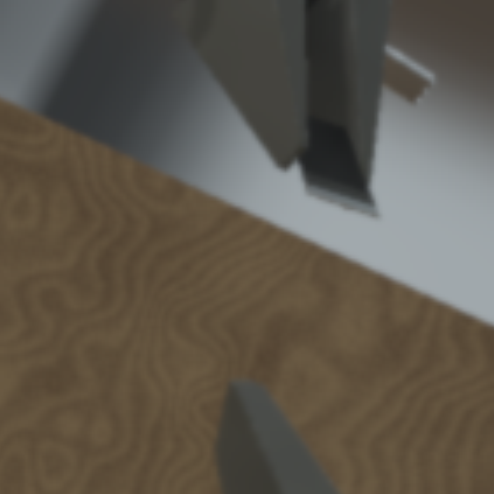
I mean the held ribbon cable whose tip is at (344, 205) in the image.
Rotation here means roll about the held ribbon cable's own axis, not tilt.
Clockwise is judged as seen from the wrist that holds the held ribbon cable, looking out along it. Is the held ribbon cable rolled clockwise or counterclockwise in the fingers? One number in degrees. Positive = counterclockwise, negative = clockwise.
-12
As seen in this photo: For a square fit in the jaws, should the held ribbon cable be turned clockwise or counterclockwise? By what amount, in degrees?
Clockwise, 12°
